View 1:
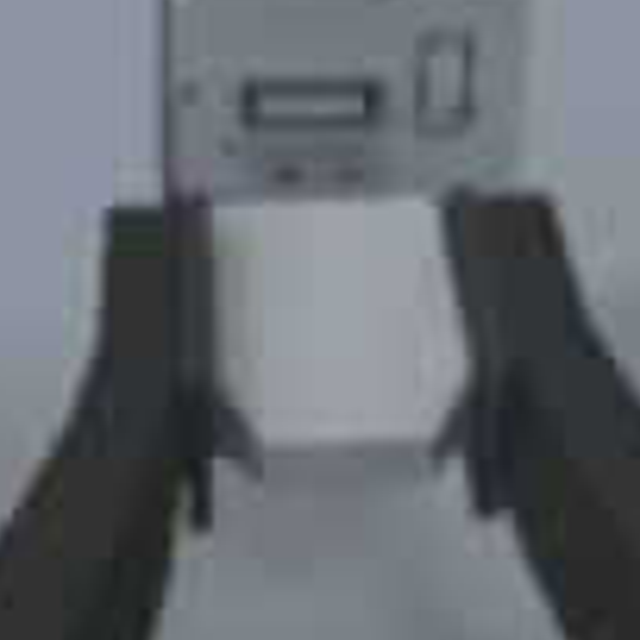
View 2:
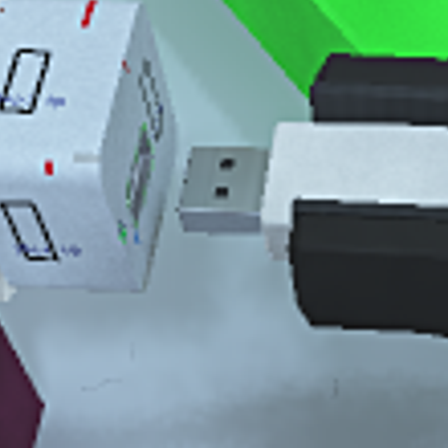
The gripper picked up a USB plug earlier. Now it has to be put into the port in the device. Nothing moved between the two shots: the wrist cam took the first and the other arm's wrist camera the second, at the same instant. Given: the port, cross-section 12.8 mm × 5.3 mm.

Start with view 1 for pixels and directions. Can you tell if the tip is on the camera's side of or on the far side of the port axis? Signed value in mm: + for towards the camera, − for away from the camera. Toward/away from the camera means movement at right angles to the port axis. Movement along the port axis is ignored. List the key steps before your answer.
View 1: tip at (313, 161), port at (311, 106)
View 2: tip at (187, 189), port at (139, 176)
Let g be the gap along the axis, d the offset away from view 1's camera, and s the offset to the right in view 1
s ≈ -0.3 mm
In view 1 it looks 5.2 mm out along the axis: 0.56 g + 0.83 d = 5.2
In view 2 it looks 6.5 mm out along the axis: 0.96 g + 0.23 d + 0.17 s = 6.5
Solving: g = 6.3 mm, d = 2.0 mm
Final answer: -2.0
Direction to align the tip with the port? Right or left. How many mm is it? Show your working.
Tip at (313, 161), port at (311, 106)
Gap along the axis ≈ 6.3 mm
Pushed straight in, it lands at (309, 123)
Its miss has a component of 3.4 px left
Scale that way ≈ 11.01 px/mm
Offset = 3.4 / 11.01 = 0.3 mm
Final answer: right, 0.3 mm
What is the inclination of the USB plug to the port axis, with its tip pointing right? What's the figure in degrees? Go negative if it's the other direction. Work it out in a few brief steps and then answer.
Tip at (313, 161)
30 mm back along its center line: (338, 367)
If it were straight, that would be at (337, 374)
The difference has a component of 1.7 px right
At about 13.5 px/mm, that's 1.7 / 13.5 = 0.1 mm
Its back end leans asin(0.1 / 30) = 0° that way
Final answer: 0
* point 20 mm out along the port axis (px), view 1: (325, 232)
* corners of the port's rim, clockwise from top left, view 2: (143, 127), (152, 156), (135, 224), (126, 197)
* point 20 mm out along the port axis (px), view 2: (282, 182)
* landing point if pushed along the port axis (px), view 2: (142, 187)
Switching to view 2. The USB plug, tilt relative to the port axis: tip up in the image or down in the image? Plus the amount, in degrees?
down, 1°
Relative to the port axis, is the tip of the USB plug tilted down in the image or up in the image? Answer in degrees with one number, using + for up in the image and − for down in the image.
-1
